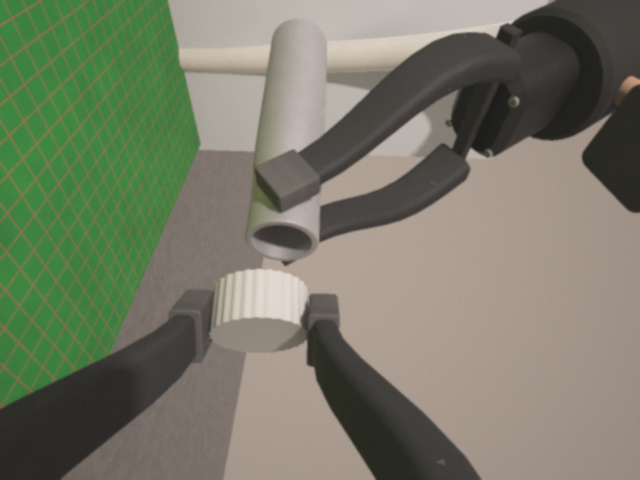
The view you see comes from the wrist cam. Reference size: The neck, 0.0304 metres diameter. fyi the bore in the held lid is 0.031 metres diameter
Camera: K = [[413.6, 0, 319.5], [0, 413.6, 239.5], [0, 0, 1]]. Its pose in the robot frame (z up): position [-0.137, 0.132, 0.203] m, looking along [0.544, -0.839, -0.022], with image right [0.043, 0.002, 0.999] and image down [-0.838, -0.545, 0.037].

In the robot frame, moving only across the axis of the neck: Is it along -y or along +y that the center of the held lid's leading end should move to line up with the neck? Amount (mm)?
3.1 mm -y
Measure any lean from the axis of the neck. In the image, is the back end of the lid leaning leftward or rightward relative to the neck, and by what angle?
Rightward, 4°
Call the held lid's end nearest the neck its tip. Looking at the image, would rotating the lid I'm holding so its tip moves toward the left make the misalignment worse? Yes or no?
Yes
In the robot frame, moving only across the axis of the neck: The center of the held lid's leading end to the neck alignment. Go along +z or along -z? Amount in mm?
5.6 mm +z
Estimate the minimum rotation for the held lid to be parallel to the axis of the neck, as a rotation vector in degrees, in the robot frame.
[0, -4, 0]
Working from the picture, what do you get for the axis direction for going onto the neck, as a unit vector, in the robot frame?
[1.00, -0.01, -0.02]
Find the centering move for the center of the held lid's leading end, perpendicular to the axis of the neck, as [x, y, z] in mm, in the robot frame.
[0.1, -3.1, 5.6]
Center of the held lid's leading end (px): (261, 291)
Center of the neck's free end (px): (281, 242)
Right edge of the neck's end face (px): (316, 246)
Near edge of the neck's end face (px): (284, 222)
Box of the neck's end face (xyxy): [246, 221, 317, 260]
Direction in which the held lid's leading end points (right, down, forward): [-0.04, -0.83, 0.55]
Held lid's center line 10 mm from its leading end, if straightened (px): (258, 316)
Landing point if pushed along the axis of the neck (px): (267, 238)
